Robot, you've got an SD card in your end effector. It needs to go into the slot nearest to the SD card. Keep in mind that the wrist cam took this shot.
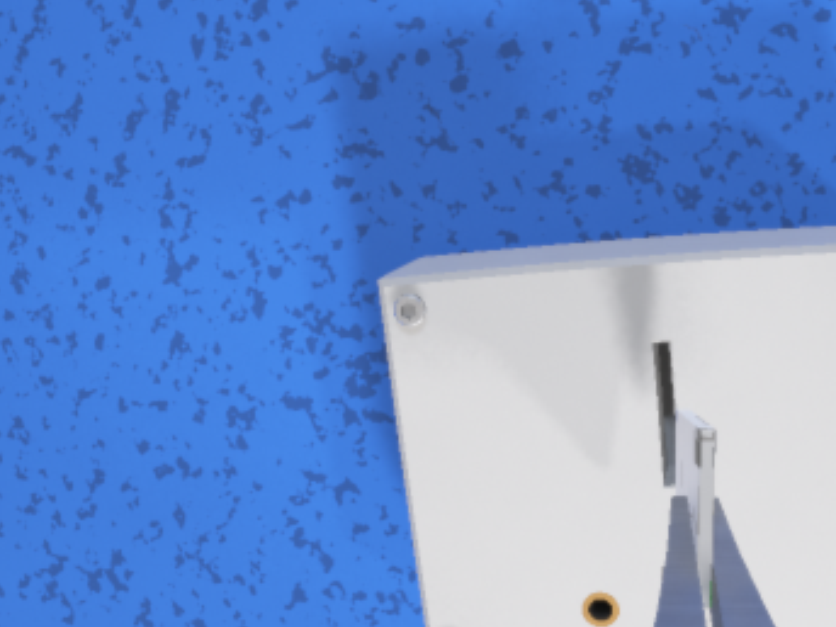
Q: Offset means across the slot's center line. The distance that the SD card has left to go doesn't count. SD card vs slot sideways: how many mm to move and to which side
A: 4.5 mm, left
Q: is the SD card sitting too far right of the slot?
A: yes
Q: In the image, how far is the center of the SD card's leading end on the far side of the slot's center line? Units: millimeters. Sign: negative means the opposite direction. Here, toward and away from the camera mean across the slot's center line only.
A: 6.9
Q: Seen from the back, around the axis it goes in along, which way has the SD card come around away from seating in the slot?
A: Clockwise
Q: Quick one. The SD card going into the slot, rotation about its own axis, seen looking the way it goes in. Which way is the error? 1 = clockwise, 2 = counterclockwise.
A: 1
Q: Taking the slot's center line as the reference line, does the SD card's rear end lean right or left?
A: right
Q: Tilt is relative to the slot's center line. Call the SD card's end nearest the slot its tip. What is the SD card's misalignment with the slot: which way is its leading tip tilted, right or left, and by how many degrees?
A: Left, 6.5 degrees
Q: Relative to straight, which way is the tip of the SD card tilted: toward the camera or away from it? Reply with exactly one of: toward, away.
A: away
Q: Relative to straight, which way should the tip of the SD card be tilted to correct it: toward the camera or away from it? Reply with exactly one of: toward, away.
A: toward
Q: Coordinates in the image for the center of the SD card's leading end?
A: (681, 485)
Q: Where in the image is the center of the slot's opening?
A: (666, 415)
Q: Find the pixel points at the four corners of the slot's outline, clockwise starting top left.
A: (652, 342), (669, 341), (680, 485), (663, 486)
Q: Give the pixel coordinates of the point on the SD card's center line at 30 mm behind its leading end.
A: (704, 517)
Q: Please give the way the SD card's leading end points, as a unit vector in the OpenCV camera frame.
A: [0.00, -0.17, 0.98]
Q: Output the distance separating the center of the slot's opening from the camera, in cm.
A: 21.0 cm
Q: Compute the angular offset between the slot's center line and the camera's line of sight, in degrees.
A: 14.3°
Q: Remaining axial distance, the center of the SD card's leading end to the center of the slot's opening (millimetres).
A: Unclear when looking along the axis: about 10 to 32 mm. A look from the side would help.
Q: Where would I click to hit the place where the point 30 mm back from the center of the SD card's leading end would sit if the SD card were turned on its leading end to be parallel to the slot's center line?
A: (671, 551)
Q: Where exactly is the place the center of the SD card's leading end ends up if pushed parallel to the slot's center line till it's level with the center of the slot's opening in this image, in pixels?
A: (685, 458)
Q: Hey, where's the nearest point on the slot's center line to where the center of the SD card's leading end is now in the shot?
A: (661, 439)
